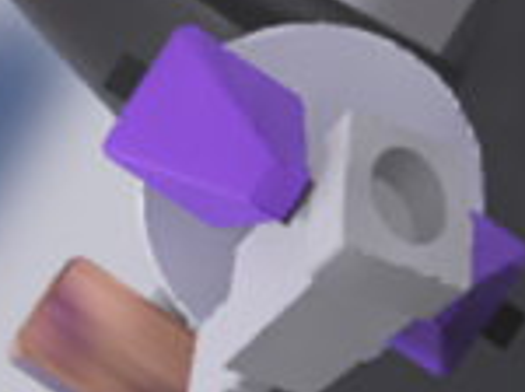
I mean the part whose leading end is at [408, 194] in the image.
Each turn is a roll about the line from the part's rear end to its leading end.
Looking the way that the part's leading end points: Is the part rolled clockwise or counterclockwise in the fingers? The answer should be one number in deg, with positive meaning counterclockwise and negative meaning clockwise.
-16

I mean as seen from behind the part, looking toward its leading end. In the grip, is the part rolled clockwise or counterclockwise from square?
Clockwise

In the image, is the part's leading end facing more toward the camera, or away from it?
Toward

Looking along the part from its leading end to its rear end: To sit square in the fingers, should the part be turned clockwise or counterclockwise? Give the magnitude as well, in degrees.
16° clockwise

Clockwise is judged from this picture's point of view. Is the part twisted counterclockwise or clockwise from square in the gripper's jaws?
Counterclockwise
